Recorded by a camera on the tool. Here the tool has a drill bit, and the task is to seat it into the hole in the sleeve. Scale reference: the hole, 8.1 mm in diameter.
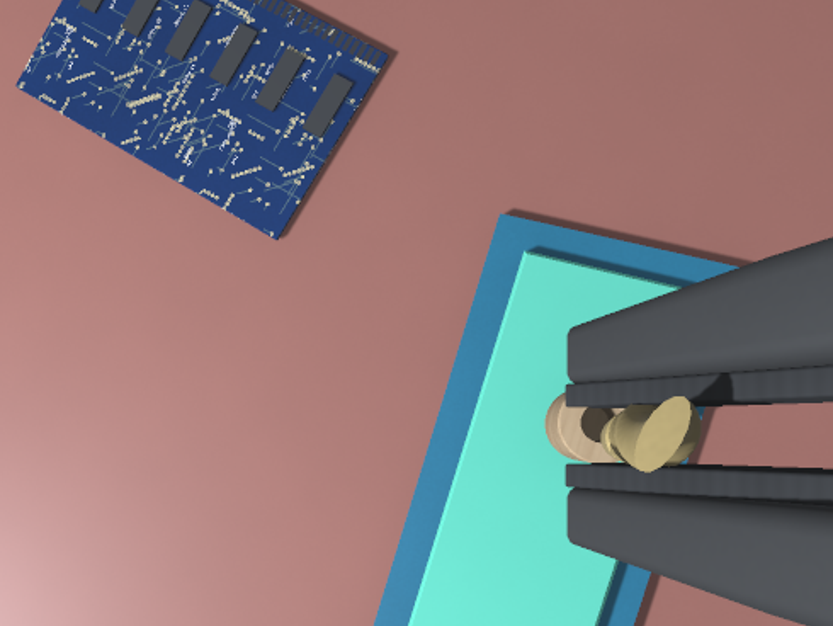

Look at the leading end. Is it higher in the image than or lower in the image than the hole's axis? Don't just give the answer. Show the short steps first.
Leading end at x=625, y=437, hole at x=602, y=422
Gap along the axis ≈ 43.6 mm
Pushed straight in, it lands at x=583, y=437
Its miss has a component of 14.7 px down in the image
Scale that way ≈ 5.01 px/mm
Offset = 14.7 / 5.01 = 2.9 mm
Final answer: lower
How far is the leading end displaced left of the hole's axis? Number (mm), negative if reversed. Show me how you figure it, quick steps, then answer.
Leading end at x=625, y=437, hole at x=602, y=422
Gap along the axis ≈ 43.6 mm
Pushed straight in, it lands at x=583, y=437
Its miss has a component of 19.2 px left
Scale that way ≈ 5.39 px/mm
Offset = 19.2 / 5.39 = 3.6 mm
Final answer: 3.6
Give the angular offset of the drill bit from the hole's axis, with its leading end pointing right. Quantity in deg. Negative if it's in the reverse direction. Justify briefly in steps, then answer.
Leading end at x=625, y=437
50 mm back along its center line: x=647, y=435
If it were straight, that would be at x=722, y=439
The difference has a component of 73.9 px left
At about 10.76 px/mm, that's 73.9 / 10.76 = 6.9 mm
Its rear end leans asin(6.9 / 50) = 8° that way, so its leading end points right
Final answer: 8
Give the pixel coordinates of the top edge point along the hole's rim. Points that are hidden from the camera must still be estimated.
x=602, y=402
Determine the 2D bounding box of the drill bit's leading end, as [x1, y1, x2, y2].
[605, 419, 645, 456]
